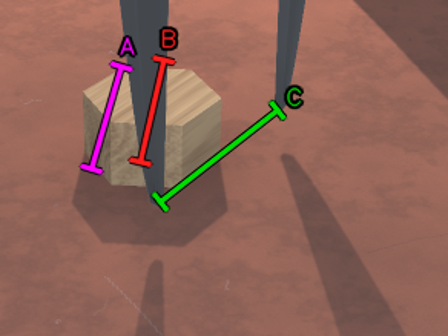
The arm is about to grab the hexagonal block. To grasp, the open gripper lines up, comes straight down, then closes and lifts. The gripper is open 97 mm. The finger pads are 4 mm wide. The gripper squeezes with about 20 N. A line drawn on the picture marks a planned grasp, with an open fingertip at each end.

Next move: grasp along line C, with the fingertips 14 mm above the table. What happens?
The fingers miss it, and close on air.
